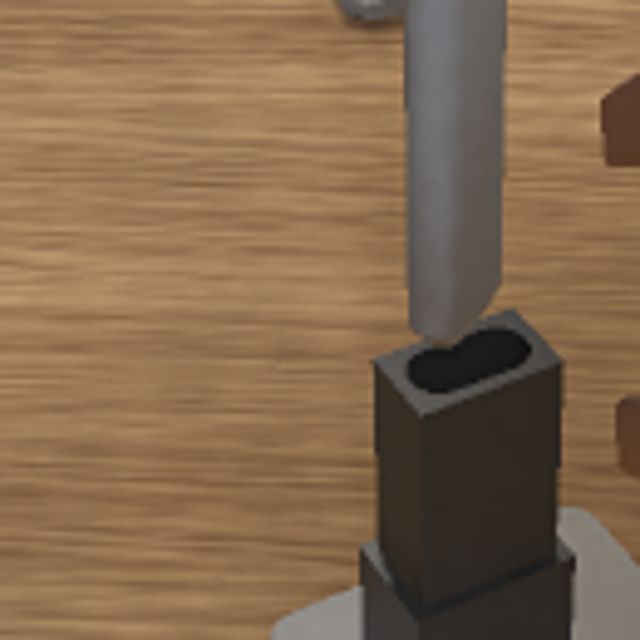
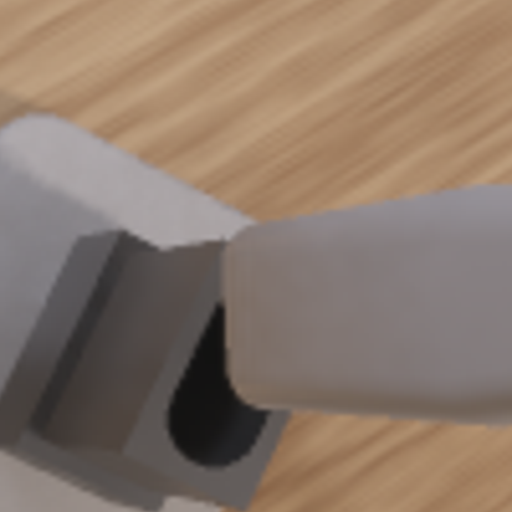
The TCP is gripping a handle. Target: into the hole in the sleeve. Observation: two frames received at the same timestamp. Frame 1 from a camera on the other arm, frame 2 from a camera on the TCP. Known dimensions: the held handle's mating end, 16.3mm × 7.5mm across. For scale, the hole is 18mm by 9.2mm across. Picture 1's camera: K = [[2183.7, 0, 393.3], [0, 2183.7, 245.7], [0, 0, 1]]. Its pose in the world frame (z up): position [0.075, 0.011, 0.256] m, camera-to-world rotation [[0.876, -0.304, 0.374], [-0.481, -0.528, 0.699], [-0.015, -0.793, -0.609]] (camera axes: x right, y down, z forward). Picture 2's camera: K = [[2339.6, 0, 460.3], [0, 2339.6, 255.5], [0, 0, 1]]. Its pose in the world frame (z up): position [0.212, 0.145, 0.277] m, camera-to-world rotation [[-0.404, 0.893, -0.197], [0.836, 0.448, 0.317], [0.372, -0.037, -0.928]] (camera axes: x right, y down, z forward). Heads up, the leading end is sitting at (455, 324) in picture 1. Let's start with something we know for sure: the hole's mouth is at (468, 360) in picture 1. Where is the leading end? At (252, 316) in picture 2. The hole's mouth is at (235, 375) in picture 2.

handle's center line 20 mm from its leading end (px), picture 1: (455, 199)
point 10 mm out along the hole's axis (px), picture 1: (468, 301)
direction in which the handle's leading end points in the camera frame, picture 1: [0.01, 0.79, 0.61]
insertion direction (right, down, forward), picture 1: [0.02, 0.79, 0.61]
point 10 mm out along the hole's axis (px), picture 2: (266, 376)
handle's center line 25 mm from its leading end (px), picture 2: (343, 312)
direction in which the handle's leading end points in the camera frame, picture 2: [-0.37, 0.04, 0.93]
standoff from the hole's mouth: 10.5 mm
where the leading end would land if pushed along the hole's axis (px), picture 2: (220, 318)
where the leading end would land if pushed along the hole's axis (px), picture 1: (454, 385)
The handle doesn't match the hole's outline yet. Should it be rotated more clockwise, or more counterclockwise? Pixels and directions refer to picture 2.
It should be rotated more clockwise.
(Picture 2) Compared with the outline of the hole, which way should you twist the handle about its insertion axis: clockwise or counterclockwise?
Twist it clockwise.
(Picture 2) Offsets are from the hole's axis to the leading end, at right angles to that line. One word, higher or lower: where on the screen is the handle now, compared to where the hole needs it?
higher
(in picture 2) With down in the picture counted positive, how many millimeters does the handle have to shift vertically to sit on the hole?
5.4 mm
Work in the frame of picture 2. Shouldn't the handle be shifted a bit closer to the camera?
No
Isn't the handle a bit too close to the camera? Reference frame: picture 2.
Yes
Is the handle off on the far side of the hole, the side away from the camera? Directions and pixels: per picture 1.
No
